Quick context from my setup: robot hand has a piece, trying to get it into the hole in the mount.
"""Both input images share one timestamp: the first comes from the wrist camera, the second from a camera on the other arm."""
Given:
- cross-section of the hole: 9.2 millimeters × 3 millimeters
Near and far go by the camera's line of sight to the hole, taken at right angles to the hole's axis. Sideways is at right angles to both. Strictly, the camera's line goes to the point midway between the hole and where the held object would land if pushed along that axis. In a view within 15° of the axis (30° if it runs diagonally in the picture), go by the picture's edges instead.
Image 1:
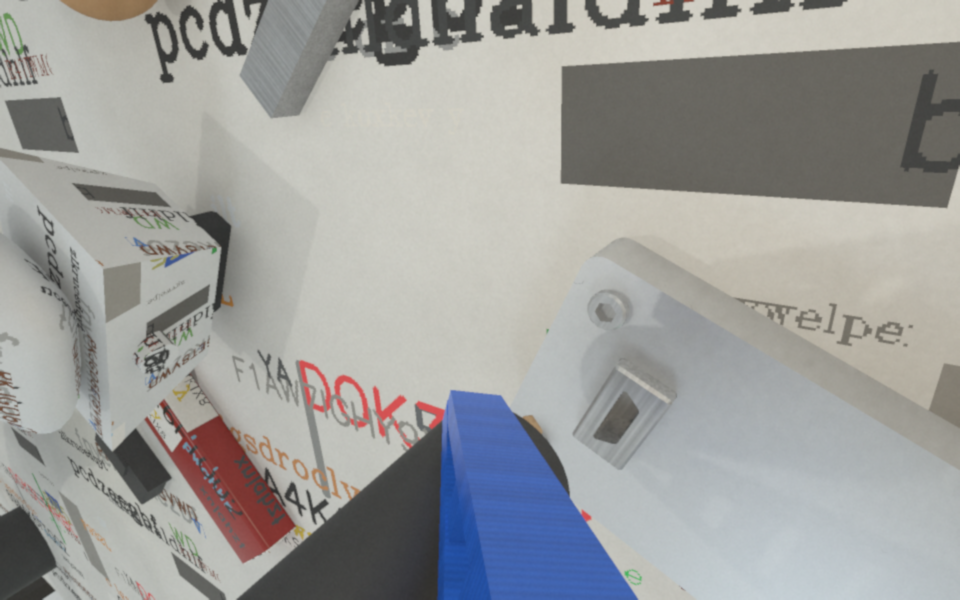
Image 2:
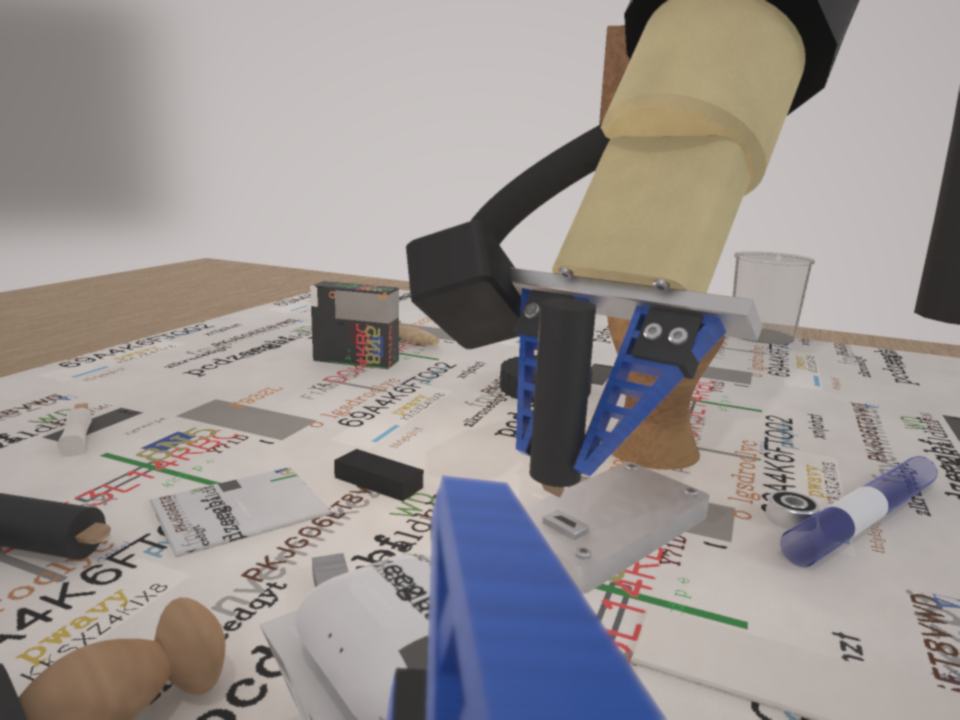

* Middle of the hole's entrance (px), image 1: (617, 421)
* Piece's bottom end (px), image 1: (527, 438)
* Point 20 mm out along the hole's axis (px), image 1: (546, 527)
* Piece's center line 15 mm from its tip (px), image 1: (449, 528)
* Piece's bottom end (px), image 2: (553, 492)
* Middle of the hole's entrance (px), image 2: (566, 520)
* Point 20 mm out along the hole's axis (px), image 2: (570, 464)
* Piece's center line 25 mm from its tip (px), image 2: (559, 418)
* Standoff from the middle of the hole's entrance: 12.3 mm
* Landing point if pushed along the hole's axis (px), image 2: (551, 527)
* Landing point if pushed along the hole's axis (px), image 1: (572, 387)

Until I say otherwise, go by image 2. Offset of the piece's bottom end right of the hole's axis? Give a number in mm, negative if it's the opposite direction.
-4.6

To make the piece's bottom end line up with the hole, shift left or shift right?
Right

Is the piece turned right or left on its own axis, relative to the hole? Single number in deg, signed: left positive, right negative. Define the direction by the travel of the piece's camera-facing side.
0

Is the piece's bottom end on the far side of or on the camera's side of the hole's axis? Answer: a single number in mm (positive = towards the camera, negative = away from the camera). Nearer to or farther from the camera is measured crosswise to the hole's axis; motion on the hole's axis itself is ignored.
5.2

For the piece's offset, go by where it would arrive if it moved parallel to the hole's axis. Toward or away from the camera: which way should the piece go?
Away from the camera

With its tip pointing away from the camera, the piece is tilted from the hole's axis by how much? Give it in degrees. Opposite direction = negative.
0

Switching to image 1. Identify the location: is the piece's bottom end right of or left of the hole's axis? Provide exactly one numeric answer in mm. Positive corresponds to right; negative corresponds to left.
-6.9
